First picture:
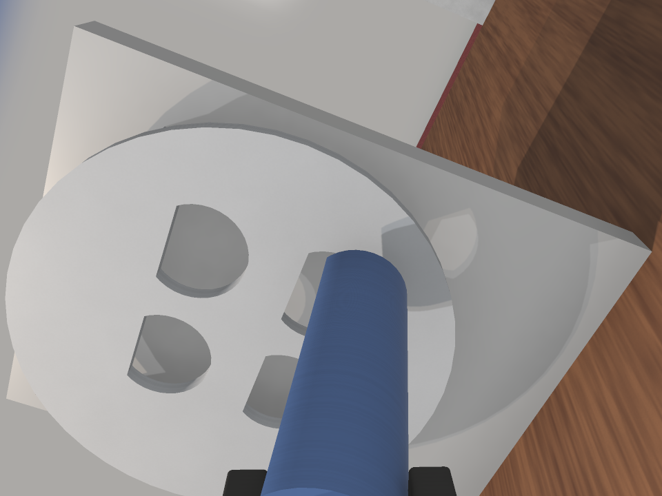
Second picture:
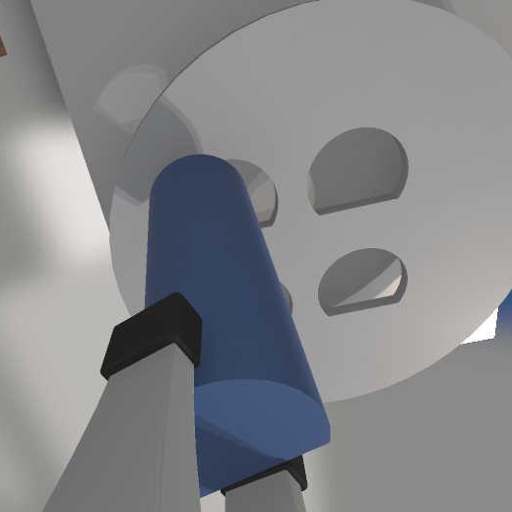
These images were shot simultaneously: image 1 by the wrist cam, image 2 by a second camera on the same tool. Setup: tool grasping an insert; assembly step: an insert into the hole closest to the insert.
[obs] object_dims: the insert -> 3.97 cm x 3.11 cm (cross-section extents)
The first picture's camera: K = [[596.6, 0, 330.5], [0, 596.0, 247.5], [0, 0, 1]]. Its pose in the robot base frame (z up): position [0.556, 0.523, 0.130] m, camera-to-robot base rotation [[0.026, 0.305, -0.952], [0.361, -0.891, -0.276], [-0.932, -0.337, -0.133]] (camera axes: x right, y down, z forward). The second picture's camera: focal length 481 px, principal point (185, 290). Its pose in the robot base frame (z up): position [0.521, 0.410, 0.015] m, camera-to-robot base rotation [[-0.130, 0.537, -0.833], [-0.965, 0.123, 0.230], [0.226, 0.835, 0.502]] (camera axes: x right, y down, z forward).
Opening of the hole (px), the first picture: (323, 297)
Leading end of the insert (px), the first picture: (356, 295)
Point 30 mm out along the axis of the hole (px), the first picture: (319, 338)
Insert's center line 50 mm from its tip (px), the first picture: (344, 371)
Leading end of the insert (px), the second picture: (198, 202)
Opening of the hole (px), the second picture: (229, 208)
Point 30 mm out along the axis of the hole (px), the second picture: (237, 237)
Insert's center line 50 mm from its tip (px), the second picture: (208, 269)
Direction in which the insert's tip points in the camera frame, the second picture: [-0.04, -0.58, 0.81]
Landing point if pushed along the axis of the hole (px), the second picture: (197, 192)
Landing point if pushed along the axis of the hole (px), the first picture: (356, 281)

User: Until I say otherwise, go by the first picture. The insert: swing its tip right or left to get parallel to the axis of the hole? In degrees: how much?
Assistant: Left, 5°

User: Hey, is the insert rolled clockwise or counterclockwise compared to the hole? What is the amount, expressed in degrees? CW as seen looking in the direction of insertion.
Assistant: Counterclockwise, 22°

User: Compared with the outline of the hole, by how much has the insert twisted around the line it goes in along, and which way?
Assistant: Anticlockwise, 22°.

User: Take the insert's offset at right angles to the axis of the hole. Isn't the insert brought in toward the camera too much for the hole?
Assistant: Yes

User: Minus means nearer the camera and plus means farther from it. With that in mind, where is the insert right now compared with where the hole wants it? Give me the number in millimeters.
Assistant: -7.8 mm

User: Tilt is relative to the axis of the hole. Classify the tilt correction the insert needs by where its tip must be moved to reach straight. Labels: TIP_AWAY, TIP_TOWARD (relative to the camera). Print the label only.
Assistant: TIP_TOWARD
